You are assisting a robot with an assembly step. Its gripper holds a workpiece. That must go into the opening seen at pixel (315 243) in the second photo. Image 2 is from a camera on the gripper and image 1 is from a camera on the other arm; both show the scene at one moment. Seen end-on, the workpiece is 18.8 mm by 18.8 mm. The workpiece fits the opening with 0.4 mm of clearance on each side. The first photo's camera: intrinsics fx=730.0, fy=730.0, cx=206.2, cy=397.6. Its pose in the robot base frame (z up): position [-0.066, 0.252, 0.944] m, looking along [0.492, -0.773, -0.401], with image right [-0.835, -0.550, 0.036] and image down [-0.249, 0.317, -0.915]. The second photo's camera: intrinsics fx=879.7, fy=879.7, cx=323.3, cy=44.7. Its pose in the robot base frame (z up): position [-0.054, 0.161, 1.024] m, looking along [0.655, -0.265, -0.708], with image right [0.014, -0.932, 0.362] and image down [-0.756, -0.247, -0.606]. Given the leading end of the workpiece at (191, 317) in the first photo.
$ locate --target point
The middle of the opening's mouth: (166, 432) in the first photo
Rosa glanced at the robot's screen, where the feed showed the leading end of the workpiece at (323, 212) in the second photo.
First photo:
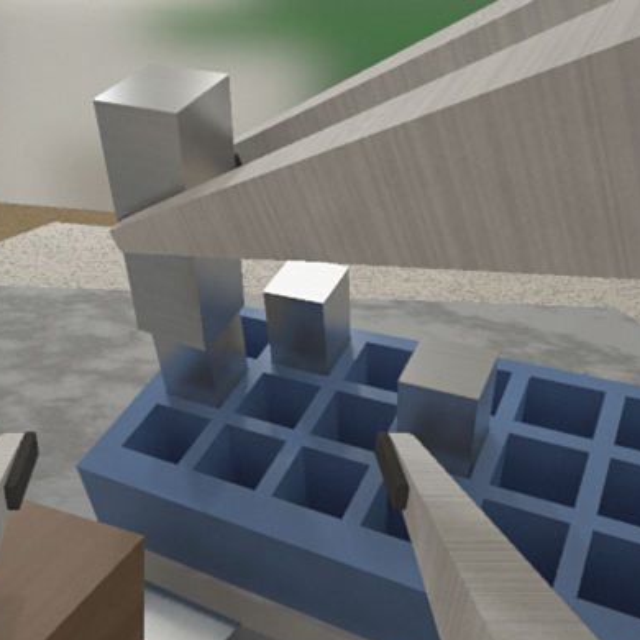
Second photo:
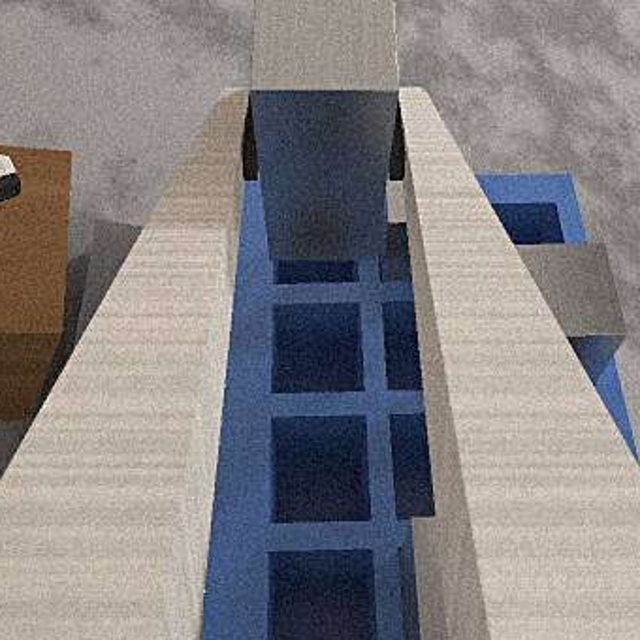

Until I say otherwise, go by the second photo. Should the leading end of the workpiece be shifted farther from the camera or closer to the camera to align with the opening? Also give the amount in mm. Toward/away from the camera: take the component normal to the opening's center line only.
farther, 16.6 mm

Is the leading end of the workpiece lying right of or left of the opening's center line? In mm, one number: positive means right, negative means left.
1.6

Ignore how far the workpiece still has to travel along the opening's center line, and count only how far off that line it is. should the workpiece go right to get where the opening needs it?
no

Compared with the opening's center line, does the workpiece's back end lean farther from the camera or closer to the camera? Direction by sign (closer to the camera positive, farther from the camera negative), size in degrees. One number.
4

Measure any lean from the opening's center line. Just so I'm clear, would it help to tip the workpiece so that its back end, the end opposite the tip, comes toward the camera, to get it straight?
No

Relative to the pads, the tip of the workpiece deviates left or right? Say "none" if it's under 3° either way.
none
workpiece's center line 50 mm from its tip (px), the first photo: (165, 114)
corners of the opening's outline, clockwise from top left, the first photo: (156, 403), (211, 419), (177, 465), (120, 446)
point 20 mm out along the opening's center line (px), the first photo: (152, 381)
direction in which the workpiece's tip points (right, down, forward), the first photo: [0.09, 0.72, 0.69]
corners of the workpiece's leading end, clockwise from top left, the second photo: (273, 166), (372, 166), (376, 261), (269, 261)
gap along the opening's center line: 44.4 mm
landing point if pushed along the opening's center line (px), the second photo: (323, 311)
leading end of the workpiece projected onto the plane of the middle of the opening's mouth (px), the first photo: (217, 444)

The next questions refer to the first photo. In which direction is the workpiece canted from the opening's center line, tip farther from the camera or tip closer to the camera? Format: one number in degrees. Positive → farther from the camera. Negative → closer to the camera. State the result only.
3

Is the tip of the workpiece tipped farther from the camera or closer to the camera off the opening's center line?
farther
